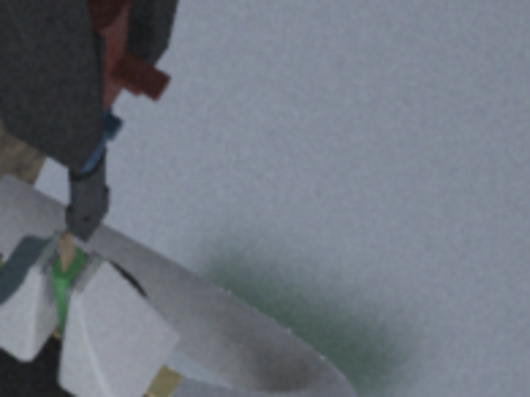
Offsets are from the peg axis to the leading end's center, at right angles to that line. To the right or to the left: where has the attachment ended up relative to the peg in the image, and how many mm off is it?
To the right, 5.7 mm
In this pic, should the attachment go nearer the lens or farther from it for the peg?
Nearer
